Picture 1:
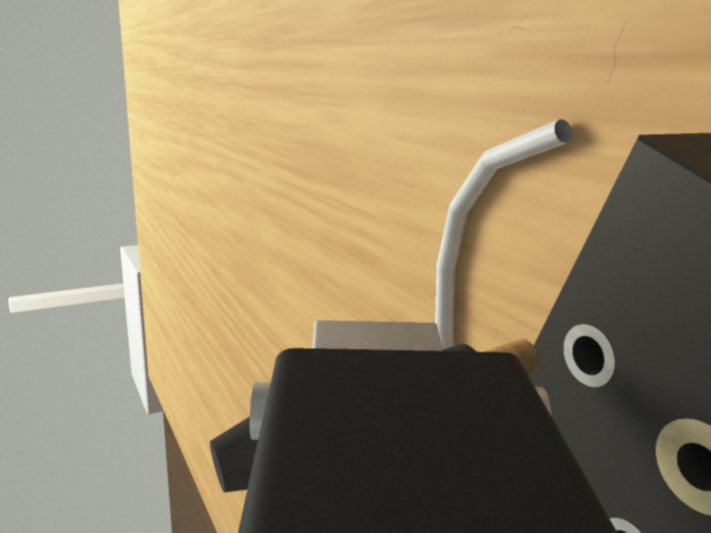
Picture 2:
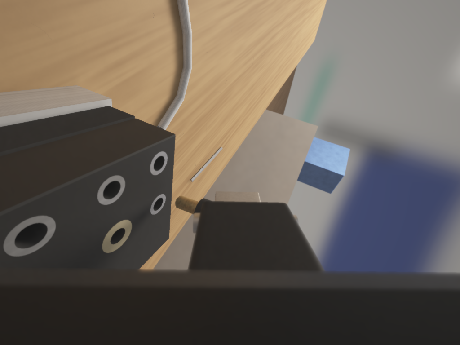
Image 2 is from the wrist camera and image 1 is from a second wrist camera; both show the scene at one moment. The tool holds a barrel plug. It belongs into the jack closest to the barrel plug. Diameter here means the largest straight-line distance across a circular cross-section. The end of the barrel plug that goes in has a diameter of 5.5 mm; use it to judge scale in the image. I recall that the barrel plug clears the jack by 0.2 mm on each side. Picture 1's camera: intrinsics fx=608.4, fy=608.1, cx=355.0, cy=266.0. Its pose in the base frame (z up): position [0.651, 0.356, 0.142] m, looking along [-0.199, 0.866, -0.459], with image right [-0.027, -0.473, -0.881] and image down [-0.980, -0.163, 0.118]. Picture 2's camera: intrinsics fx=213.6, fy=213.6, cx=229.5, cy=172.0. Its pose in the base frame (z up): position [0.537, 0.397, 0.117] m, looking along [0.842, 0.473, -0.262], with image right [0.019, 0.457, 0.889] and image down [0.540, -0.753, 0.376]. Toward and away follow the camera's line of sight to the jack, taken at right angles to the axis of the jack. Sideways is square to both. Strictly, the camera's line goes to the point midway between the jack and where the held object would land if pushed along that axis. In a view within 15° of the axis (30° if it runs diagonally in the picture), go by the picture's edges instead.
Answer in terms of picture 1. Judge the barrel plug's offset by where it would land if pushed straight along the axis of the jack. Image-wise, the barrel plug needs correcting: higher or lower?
Lower
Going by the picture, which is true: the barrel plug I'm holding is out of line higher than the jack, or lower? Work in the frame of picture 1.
higher
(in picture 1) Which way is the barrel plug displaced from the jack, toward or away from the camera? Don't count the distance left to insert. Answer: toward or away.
away
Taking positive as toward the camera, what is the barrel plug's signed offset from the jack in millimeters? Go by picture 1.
-4.4 mm
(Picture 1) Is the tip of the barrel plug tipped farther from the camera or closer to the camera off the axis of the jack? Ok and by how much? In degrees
6 degrees closer
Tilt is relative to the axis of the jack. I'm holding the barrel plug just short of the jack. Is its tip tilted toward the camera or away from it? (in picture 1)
Toward the camera.
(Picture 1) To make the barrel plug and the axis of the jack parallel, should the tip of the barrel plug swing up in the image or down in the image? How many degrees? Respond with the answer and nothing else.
5 degrees down
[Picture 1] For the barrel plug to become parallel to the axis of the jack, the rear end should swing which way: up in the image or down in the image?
up
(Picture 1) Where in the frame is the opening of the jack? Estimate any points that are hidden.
(588, 355)
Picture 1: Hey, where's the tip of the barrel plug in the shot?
(531, 354)
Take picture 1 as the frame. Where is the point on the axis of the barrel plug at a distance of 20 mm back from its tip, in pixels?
(417, 395)
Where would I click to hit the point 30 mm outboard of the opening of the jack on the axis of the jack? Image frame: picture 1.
(420, 399)
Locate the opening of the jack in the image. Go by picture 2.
(158, 204)
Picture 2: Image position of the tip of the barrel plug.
(177, 201)
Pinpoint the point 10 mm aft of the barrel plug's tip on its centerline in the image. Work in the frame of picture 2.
(198, 208)
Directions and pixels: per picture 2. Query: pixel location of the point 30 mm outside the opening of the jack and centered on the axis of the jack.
(220, 236)
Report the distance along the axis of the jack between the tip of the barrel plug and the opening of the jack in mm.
6.6 mm
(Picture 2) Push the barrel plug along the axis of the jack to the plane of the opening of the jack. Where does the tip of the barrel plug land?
(165, 194)
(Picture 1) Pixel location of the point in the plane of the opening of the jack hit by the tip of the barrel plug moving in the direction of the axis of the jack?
(562, 346)
